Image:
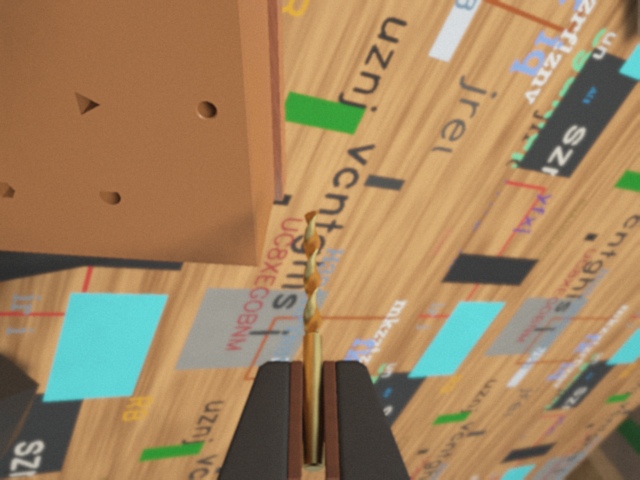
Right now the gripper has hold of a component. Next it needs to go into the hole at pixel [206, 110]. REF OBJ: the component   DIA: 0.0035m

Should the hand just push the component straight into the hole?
No. Tilt the component's back end 7.3° left and 8.4° toward the camera, pivoting on its leading end. Shift the component 26 mm left and 13 mm toward the camera. Then slide it straight in.
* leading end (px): (311, 213)
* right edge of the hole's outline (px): (215, 113)
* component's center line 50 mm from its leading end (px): (313, 457)
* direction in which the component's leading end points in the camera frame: [-0.01, -0.78, 0.62]
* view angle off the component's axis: 50.1°

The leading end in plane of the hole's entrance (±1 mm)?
no
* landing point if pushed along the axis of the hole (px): (314, 190)
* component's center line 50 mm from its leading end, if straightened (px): (283, 432)
